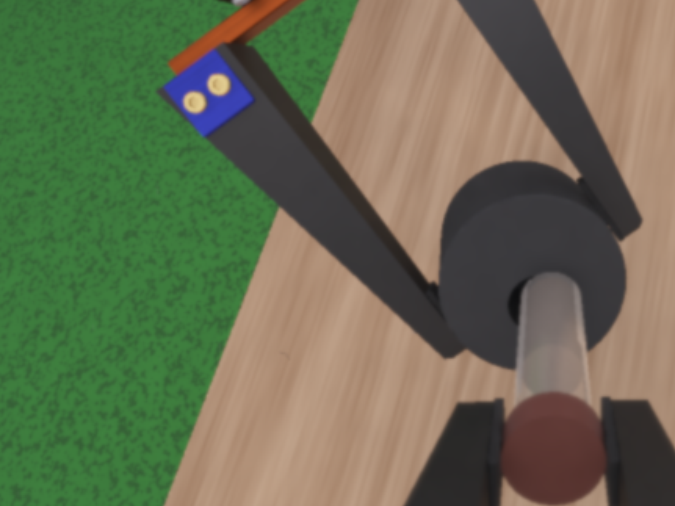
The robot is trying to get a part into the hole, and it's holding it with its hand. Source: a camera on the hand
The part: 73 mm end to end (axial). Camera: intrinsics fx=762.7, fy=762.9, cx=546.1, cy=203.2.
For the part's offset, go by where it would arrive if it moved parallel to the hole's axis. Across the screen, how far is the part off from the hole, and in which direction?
4 mm to the right

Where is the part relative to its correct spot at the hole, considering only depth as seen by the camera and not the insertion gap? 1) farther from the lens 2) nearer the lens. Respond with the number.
2

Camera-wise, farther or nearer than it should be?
Nearer

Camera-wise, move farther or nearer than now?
Farther

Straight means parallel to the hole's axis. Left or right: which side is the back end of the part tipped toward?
Left

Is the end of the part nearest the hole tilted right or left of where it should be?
right

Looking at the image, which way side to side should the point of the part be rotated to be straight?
Left
